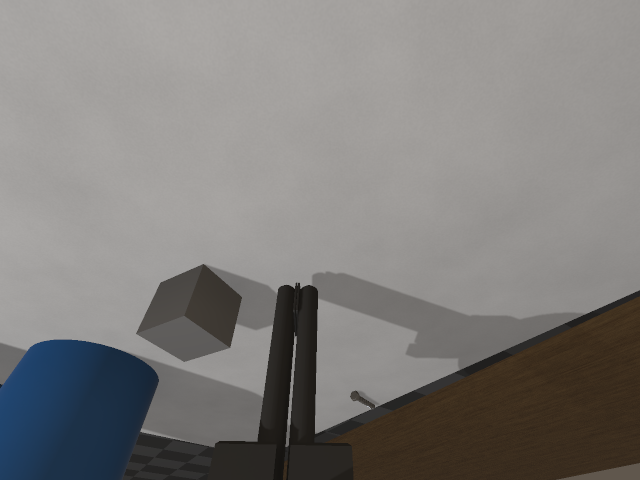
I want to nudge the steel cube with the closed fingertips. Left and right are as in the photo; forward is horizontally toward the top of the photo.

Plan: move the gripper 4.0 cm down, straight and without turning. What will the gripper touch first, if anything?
The table
